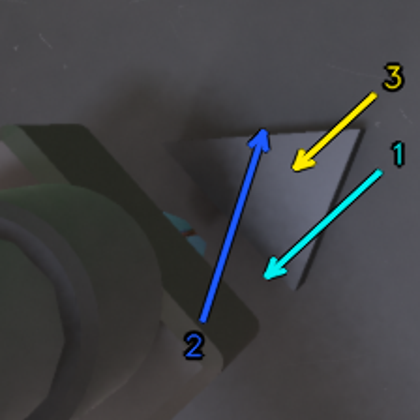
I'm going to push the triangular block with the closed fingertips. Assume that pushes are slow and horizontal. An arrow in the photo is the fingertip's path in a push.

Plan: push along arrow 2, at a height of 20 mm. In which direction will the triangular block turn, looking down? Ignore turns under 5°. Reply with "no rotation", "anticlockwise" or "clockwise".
clockwise
